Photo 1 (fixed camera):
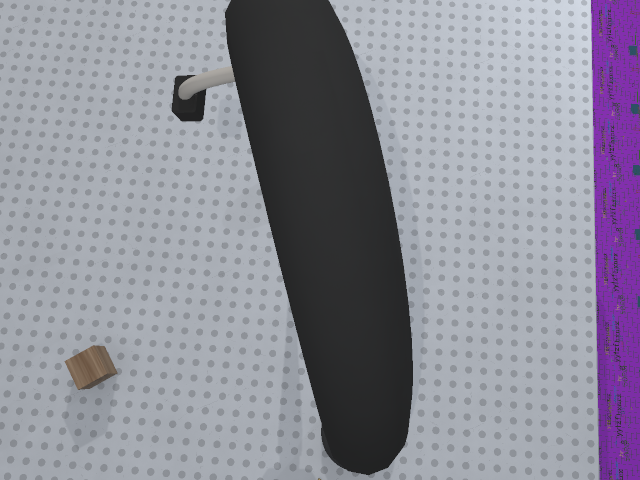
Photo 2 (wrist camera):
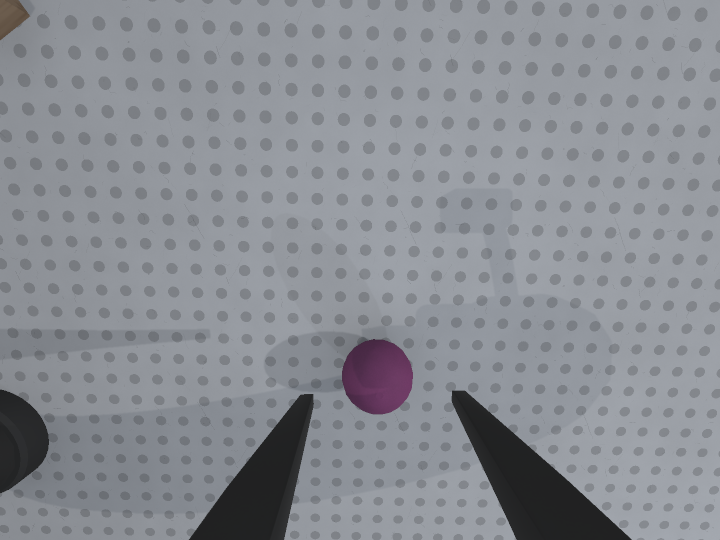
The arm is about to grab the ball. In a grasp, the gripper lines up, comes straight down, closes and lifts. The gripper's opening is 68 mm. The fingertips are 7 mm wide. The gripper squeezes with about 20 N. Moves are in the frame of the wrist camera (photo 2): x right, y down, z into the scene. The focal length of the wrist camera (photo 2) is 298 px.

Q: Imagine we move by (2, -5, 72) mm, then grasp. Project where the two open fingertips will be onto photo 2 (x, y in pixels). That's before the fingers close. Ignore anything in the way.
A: (332, 349) and (424, 347)

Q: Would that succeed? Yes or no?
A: No
